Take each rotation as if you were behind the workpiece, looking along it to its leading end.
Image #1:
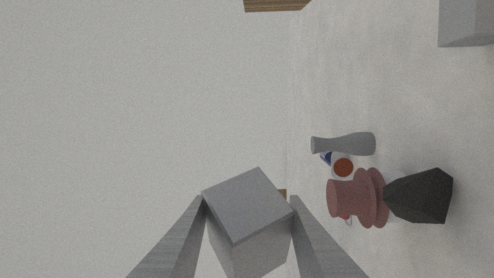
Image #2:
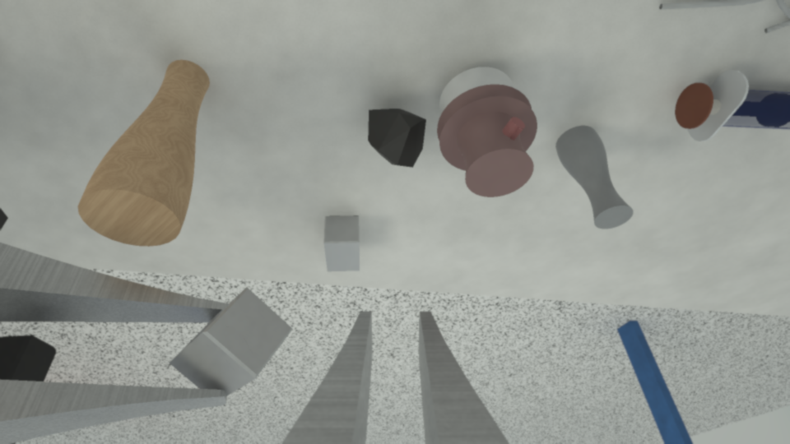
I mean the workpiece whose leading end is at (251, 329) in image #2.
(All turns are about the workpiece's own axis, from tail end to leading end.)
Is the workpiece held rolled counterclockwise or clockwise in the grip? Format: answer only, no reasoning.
counterclockwise

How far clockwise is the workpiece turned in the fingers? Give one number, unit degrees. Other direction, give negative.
-30
